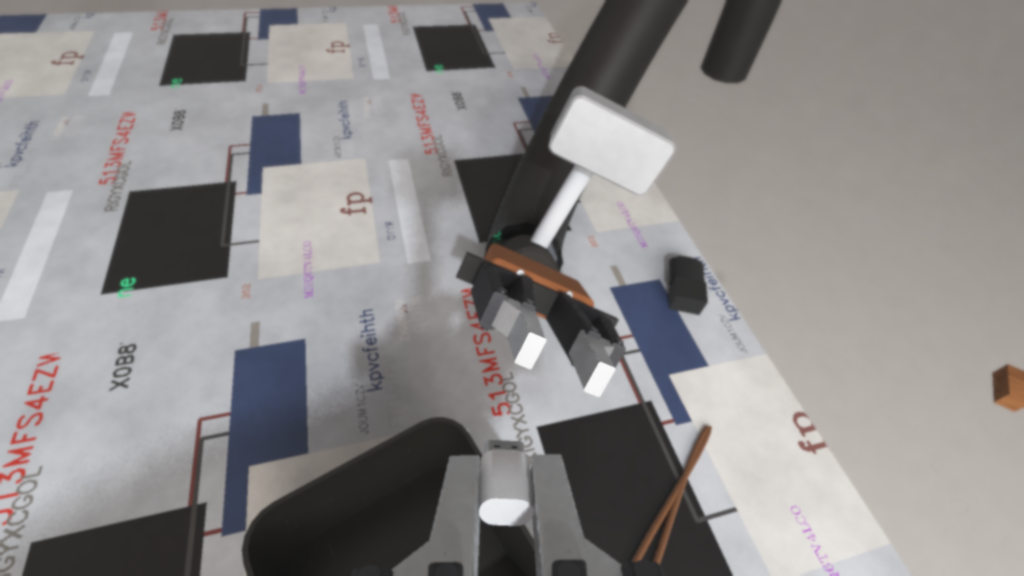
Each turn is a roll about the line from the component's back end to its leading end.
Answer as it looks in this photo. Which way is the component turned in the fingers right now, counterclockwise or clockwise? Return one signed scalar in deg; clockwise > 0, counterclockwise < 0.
+5
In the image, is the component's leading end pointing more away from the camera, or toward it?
away
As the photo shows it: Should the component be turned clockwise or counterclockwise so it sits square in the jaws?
counterclockwise
